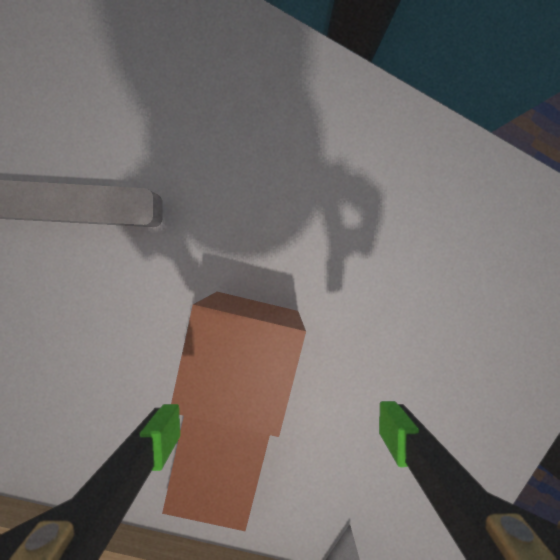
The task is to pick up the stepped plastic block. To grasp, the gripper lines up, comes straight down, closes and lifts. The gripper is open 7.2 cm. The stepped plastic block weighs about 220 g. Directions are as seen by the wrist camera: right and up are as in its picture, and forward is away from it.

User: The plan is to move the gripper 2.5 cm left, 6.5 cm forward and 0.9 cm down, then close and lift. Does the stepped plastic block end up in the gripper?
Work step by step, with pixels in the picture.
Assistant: Open fingertips: [181, 377] and [298, 375]
Their height above the table: 2.0 cm
Way in: clear.
The fingers overlap it by 2.9 cm from their tips.
Width at the pads: 6.0 cm
Once gripped, the pads press on it about 5° from head-on.
Weight: about 220 g
Center of mass: [235, 389], 0.9 cm horizontally from the middle of where it's gripped
The pads can hold that.
Answer: Yes.
